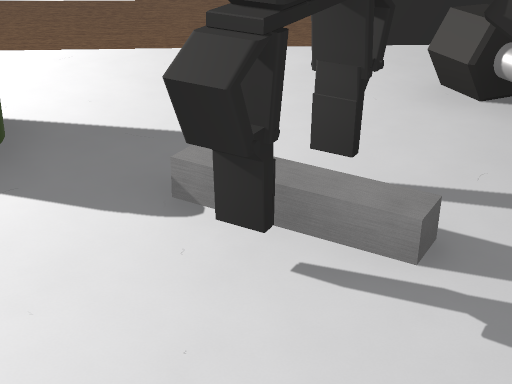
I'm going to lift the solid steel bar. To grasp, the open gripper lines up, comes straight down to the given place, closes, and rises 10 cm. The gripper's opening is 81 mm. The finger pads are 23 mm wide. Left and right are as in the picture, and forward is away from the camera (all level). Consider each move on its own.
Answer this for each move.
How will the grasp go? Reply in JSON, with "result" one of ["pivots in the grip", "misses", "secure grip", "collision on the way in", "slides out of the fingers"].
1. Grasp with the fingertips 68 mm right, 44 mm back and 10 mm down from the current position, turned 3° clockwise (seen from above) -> {"result": "misses"}
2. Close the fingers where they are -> {"result": "secure grip"}
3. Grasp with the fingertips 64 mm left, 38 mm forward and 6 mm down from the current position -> {"result": "misses"}
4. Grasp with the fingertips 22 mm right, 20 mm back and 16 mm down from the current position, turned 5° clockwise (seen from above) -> {"result": "secure grip"}
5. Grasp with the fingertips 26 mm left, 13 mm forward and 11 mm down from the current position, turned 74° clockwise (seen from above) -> {"result": "collision on the way in"}
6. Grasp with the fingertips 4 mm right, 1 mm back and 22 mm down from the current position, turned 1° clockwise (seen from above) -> {"result": "collision on the way in"}
